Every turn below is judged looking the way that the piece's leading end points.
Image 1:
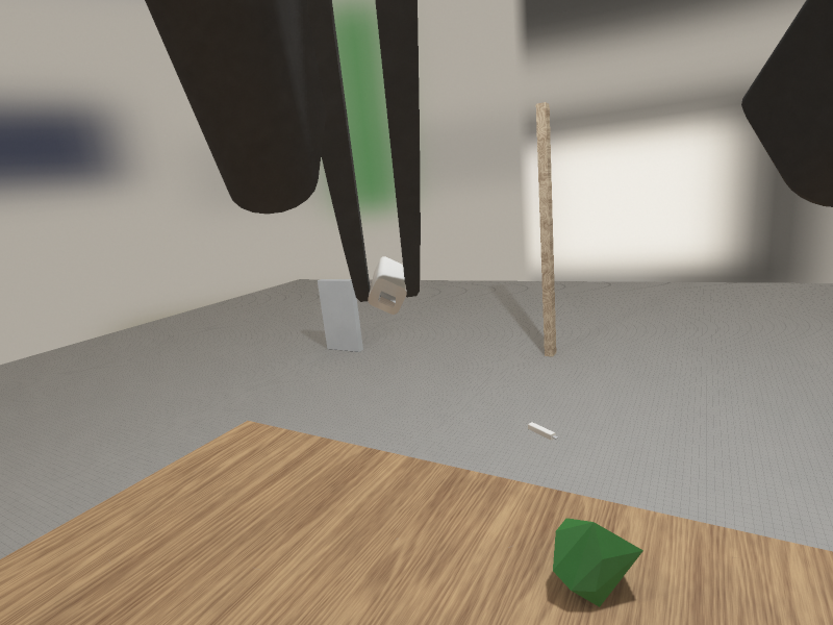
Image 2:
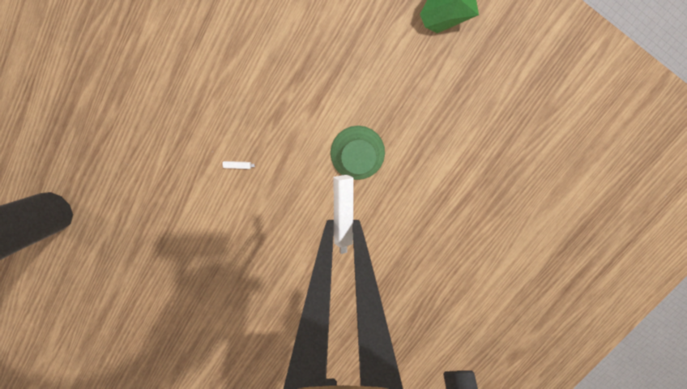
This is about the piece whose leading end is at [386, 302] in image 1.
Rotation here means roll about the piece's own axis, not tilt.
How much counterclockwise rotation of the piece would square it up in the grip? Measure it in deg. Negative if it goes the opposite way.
-31

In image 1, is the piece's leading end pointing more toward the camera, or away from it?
toward
